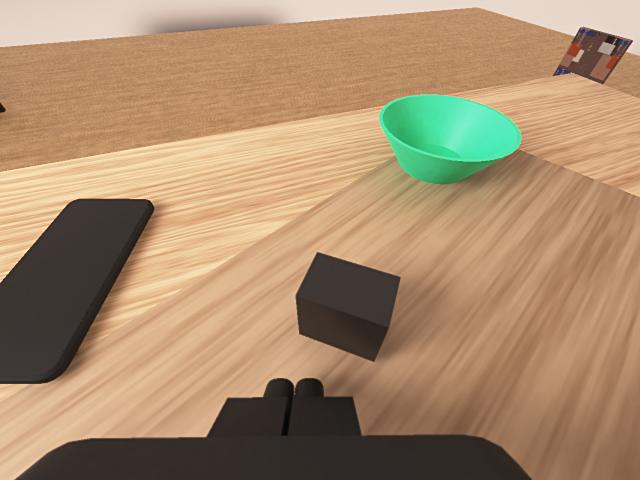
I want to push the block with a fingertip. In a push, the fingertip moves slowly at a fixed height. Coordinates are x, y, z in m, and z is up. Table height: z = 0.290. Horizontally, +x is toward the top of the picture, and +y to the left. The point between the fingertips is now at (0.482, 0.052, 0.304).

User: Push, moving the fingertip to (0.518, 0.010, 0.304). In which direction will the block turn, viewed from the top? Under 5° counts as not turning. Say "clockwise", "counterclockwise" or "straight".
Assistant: counterclockwise

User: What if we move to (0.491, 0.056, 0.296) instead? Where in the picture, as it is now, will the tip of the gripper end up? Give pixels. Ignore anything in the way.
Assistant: (289, 374)

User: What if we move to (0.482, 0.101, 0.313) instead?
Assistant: (188, 383)

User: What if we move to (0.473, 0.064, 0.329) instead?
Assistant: (261, 396)

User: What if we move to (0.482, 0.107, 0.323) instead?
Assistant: (165, 376)

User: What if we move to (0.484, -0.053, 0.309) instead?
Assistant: (513, 383)
